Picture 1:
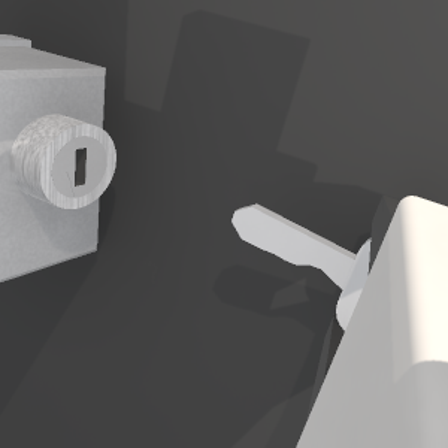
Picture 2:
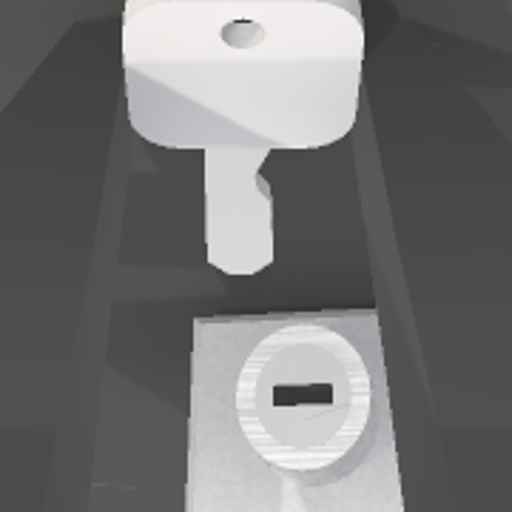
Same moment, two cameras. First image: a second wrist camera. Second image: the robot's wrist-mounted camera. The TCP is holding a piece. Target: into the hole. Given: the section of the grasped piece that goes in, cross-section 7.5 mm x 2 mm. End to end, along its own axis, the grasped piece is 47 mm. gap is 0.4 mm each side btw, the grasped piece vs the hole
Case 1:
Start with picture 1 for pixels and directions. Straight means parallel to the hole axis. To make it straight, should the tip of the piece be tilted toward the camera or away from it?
The tip should be tilted 14° away from the camera.
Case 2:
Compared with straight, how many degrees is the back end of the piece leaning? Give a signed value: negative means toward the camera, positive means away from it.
+14°
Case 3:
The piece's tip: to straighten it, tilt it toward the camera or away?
Away, by 14°.
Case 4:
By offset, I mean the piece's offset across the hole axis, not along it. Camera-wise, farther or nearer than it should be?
Farther
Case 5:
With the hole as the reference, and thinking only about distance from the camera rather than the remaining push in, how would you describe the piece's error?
Further from the camera than the target
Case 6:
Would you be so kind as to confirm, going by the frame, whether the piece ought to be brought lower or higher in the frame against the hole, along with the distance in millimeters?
Lower, 1.5 mm
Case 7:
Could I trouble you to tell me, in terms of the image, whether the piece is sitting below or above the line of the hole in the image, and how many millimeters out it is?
Above, 1.5 mm
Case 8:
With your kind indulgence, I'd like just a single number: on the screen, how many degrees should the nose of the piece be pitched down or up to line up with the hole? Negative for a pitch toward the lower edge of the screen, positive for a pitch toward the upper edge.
-7°
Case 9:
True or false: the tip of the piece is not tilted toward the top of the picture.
False
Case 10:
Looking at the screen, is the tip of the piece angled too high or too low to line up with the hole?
Too high
